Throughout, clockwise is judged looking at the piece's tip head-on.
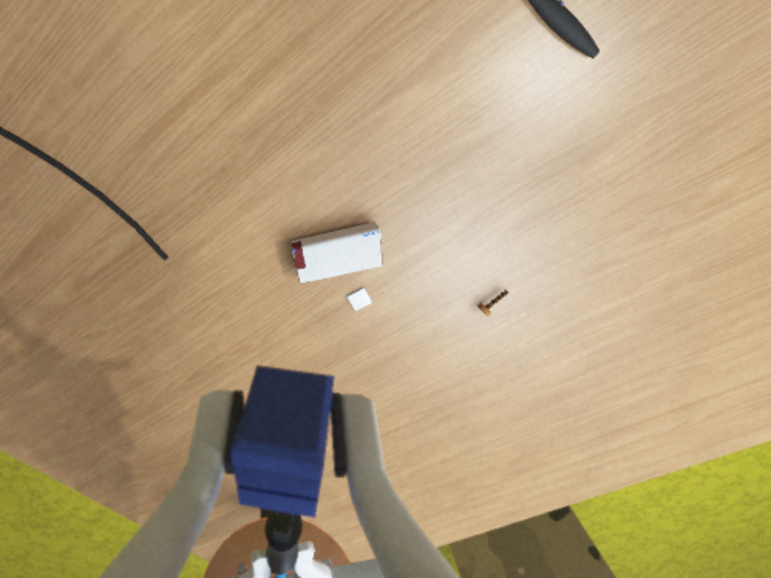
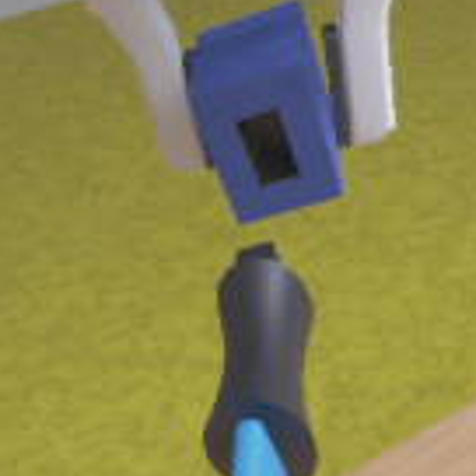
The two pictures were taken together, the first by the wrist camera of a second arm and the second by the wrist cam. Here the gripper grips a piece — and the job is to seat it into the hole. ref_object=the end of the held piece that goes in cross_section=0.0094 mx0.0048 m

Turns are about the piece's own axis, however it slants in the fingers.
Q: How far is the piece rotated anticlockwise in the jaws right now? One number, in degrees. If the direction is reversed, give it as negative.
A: -20
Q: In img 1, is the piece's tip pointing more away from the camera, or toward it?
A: Toward
